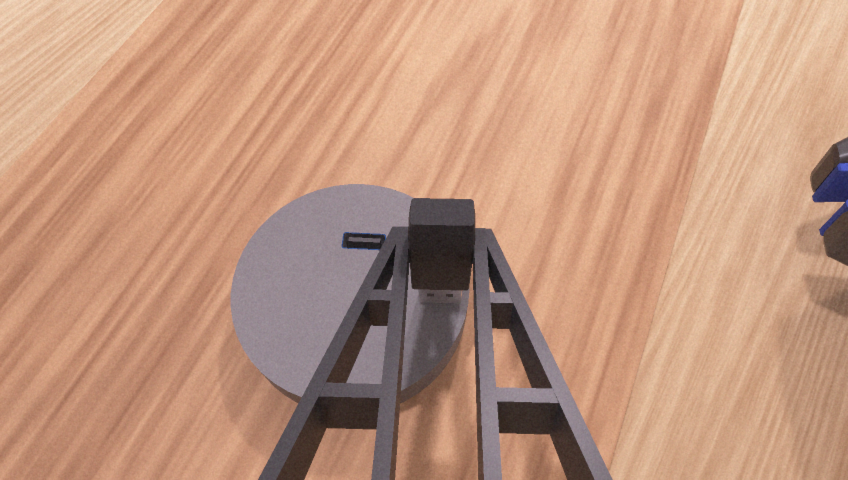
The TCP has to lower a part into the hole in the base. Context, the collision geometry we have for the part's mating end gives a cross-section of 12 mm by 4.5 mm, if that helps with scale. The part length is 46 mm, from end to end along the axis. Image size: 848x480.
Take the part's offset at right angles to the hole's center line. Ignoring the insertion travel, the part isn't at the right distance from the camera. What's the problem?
It's too close to the camera.

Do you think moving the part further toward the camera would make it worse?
Yes

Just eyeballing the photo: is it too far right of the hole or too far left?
It's too far right.
